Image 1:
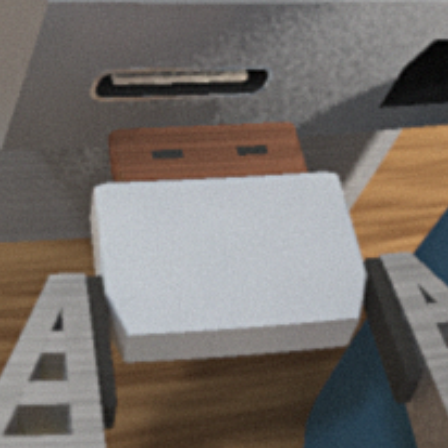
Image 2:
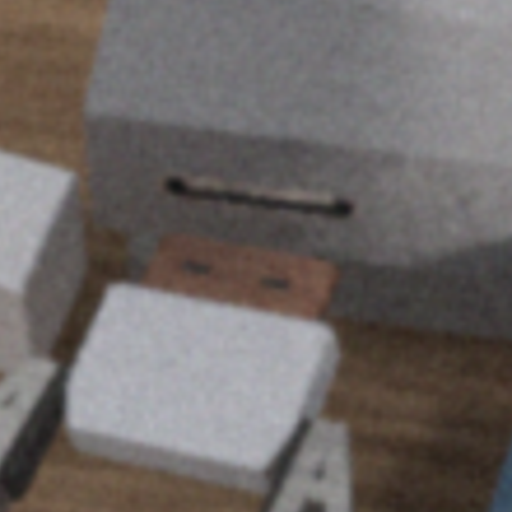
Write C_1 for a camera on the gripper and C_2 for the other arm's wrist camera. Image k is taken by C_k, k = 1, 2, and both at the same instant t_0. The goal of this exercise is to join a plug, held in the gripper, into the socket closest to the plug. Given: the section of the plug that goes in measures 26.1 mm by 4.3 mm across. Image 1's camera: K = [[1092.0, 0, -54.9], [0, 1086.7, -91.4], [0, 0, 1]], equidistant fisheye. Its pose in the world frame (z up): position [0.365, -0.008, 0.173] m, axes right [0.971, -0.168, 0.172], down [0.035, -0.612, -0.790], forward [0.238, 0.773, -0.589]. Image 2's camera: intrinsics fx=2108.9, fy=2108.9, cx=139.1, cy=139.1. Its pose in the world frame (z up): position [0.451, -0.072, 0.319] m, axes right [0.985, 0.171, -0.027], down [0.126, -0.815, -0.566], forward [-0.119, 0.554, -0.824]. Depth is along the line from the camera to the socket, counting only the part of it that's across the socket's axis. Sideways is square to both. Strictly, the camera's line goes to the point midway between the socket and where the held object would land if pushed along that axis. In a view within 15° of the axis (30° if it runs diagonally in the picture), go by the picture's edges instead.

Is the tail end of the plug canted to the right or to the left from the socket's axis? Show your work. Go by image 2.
Leading end at (250, 254)
30 mm back along its center line: (176, 438)
If it were straight, that would be at (217, 449)
The difference has a component of 42.7 px to the left
At about 7.68 px/mm, that's 42.7 / 7.68 = 5.6 mm
Its tail end leans asin(5.6 / 30) = 11° that way, so its leading end points to the right
Final answer: Left

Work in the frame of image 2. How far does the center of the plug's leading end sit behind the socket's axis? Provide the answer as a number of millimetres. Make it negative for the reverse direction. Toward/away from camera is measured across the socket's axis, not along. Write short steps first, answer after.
Image 2: leading end at (250, 254), socket at (258, 197)
Image 1: leading end at (202, 134), socket at (184, 83)
Let g be the gap along the axis, d the offset away from image 2's camera, and s the offset to the right in image 2
s ≈ 0.2 mm
In image 2 it looks 7.9 mm out along the axis: 0.84 g + 0.54 d = 7.9
In image 1 it looks -0.6 mm across the axis (right is positive): -0.62 d + 0.79 s = -0.6
Solving: g = 8.6 mm, d = 1.2 mm
Final answer: 1.2

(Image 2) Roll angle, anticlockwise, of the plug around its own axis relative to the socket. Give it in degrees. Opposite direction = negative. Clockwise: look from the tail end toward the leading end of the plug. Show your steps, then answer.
Across its leading end, its midline runs from (163, 238) to (339, 271)
Matched to the socket, that would run from (161, 227) to (340, 281)
So it's rolled about 12° anticlockwise
Final answer: 12

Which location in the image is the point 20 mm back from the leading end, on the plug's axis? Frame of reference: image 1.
(225, 252)

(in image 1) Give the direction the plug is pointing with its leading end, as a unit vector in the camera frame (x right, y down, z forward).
[0.01, -0.59, 0.81]

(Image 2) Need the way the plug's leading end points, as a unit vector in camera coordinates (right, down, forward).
[0.35, -0.77, 0.53]

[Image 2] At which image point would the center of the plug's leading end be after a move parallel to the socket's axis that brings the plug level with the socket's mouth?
(259, 202)

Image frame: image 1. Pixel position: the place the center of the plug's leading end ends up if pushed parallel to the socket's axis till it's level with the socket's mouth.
(182, 89)
